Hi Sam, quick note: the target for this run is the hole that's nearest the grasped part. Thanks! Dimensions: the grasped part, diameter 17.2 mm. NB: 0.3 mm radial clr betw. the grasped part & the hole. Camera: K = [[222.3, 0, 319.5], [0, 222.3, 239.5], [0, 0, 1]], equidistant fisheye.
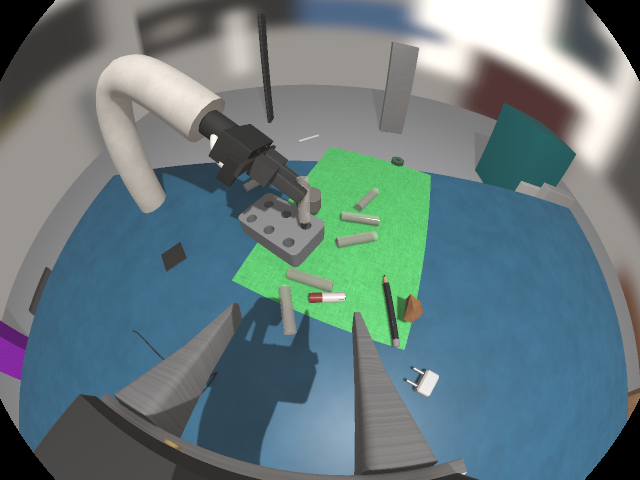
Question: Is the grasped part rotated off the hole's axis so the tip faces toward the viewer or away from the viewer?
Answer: Toward
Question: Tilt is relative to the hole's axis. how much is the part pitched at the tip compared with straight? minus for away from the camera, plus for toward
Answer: +20°
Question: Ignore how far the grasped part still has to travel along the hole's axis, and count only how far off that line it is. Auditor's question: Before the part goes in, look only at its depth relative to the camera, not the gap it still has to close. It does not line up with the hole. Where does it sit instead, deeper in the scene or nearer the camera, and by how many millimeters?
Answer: Nearer the camera, 3.4 mm
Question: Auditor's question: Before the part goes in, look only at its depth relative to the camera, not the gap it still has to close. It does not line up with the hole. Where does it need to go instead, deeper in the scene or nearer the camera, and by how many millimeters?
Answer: Deeper in the scene, 3.4 mm
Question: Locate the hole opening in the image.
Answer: (305, 225)
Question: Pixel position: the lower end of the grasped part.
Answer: (304, 221)
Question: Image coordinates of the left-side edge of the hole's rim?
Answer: (300, 225)
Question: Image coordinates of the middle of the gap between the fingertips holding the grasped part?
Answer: (304, 193)
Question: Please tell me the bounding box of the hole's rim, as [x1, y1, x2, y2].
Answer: [300, 221, 311, 229]
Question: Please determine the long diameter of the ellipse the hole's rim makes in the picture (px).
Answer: 11
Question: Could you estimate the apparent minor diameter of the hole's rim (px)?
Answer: 9
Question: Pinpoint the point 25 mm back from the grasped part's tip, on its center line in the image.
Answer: (303, 206)
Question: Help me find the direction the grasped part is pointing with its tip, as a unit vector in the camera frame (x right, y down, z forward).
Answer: [0.01, 0.84, 0.54]
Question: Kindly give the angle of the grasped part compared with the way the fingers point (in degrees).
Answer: 50
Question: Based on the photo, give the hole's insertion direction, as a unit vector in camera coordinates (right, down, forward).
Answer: [-0.01, 0.60, 0.80]
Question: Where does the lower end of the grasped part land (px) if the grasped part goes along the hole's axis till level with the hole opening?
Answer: (304, 227)
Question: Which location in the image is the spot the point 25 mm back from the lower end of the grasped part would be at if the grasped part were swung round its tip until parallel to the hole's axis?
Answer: (303, 209)
